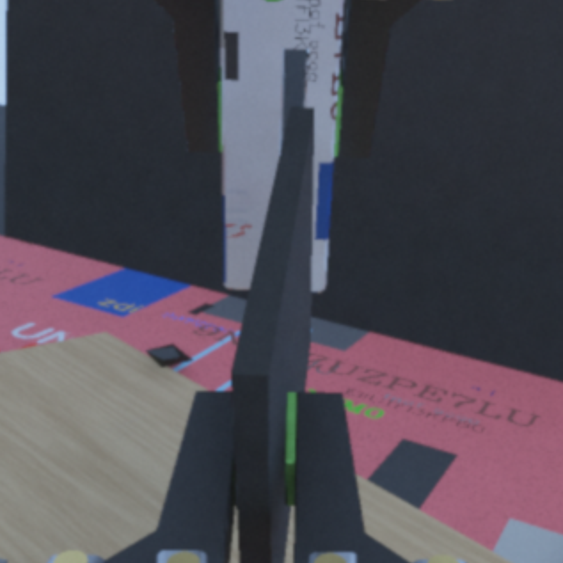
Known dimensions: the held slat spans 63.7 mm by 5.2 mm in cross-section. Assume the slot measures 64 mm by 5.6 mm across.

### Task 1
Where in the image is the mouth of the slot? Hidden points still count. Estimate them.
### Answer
(291, 173)
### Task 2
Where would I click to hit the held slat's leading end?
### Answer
(301, 236)
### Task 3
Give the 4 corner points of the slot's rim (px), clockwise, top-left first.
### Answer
(283, 49), (307, 50), (297, 280), (277, 279)
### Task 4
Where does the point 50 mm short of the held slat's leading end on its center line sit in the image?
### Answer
(280, 367)
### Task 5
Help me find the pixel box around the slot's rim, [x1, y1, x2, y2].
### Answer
[277, 49, 307, 280]
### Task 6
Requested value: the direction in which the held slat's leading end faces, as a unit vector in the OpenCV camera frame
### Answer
[0.09, -0.59, 0.80]
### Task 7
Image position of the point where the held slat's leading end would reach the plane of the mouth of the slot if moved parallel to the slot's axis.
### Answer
(302, 182)
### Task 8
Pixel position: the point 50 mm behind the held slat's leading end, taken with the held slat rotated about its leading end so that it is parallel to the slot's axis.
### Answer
(298, 368)
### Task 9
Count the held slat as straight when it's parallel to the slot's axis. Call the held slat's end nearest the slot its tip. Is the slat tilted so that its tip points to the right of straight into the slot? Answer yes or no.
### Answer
yes
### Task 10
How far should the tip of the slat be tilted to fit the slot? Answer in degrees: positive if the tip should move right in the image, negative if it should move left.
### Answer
-4°
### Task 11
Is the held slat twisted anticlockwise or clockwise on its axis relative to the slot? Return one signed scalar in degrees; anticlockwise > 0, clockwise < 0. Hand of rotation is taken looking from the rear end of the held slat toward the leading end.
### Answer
2
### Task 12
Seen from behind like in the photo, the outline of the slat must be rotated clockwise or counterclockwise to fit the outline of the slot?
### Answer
clockwise
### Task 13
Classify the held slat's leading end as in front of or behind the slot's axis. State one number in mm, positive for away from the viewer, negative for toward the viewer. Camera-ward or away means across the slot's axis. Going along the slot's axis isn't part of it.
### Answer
2.5
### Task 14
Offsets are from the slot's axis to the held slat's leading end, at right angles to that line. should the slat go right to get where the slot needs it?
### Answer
no
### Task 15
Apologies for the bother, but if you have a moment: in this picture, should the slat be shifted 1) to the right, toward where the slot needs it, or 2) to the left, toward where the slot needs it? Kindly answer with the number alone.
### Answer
2
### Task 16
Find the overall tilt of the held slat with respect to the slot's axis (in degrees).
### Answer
4°
